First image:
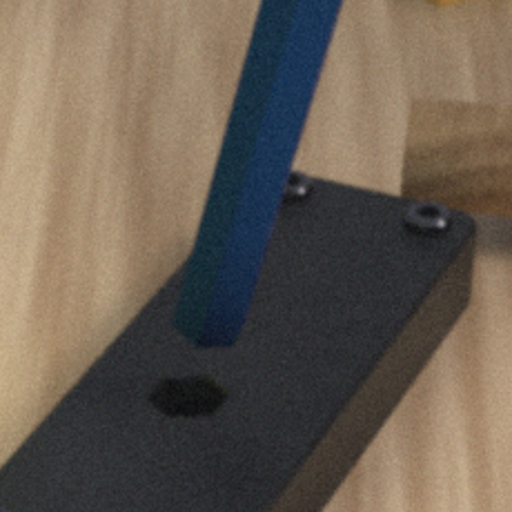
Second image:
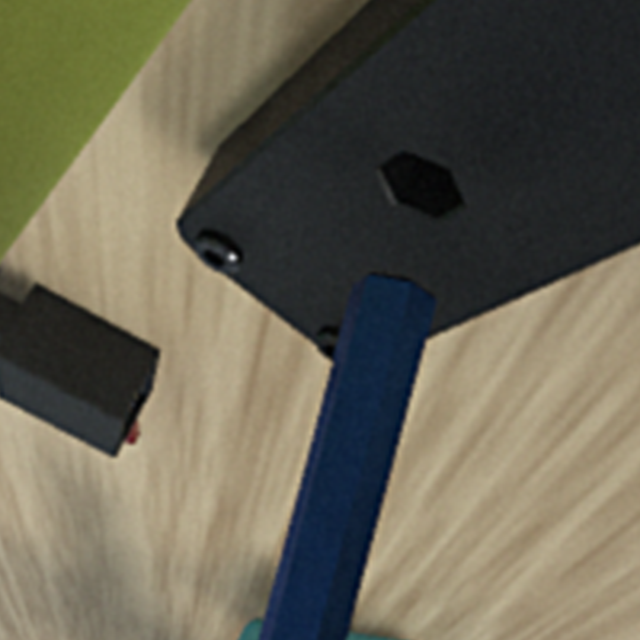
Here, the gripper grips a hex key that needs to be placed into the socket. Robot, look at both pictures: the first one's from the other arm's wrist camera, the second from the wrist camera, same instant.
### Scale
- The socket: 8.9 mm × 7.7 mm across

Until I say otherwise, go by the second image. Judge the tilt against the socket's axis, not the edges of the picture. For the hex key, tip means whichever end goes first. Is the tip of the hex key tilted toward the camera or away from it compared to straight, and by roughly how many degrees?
Toward the camera, 12°
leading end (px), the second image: (396, 287)
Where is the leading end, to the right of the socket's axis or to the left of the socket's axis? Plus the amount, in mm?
right, 2 mm
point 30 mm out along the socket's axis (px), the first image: (188, 159)
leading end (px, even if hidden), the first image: (207, 325)
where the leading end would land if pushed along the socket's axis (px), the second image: (438, 204)
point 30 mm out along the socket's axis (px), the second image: (286, 452)
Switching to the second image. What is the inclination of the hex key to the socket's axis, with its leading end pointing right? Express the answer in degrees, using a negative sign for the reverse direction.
-12
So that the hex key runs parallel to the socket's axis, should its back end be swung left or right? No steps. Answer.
left
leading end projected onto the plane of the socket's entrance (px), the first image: (206, 400)
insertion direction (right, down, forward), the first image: [0.04, 0.78, 0.62]
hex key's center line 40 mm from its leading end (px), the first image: (289, 46)
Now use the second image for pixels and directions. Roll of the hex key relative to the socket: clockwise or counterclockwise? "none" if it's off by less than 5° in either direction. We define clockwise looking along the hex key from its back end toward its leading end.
counterclockwise
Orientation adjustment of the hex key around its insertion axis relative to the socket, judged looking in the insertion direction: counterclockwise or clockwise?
clockwise
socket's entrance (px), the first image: (187, 395)
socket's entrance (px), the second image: (420, 188)
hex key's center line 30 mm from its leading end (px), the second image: (313, 597)
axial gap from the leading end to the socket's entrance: 10 mm
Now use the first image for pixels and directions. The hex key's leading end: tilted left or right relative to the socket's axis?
left
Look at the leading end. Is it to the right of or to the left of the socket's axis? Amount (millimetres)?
right, 2 mm
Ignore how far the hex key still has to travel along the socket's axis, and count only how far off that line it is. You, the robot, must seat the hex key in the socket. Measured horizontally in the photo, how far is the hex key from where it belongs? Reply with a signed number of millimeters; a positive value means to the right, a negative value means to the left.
+2 mm
